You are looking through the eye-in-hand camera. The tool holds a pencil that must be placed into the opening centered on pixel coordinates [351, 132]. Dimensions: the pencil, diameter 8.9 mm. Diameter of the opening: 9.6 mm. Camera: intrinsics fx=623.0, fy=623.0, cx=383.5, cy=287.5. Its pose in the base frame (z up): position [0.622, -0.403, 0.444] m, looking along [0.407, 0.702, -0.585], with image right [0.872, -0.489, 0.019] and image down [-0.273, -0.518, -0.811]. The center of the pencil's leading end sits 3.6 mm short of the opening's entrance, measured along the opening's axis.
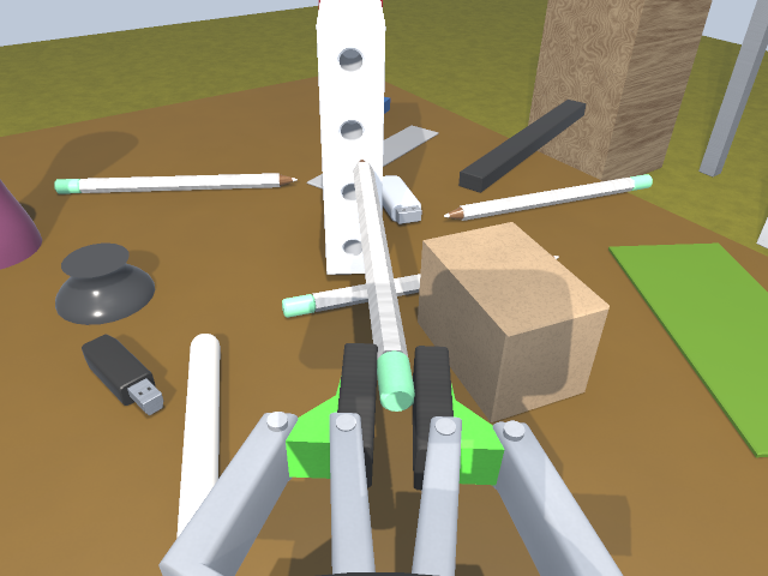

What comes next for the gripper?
Swing the pencil's rear end 3 degrees to the left, pivoting on its leading end. Move the pencil 4.0 mm to the left and 11.1 mm toward the viewer. Then slide it straight in.

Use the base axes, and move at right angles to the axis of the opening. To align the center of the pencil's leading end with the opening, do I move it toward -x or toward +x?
-x

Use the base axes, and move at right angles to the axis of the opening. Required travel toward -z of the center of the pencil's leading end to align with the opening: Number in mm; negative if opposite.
-11.0

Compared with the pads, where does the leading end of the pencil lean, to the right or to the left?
Left

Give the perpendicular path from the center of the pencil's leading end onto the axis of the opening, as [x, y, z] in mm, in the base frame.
[-3.7, 1.9, 11.0]

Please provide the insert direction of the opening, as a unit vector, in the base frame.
[0.45, 0.89, 0.00]

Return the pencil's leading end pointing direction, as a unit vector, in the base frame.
[0.41, 0.91, -0.02]

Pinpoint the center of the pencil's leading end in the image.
[361, 159]

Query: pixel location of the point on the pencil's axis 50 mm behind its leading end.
[369, 213]

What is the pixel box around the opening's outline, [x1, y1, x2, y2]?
[340, 122, 362, 142]

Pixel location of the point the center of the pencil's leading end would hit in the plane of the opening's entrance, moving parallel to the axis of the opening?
[361, 156]

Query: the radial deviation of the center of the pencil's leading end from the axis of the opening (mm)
11.8 mm
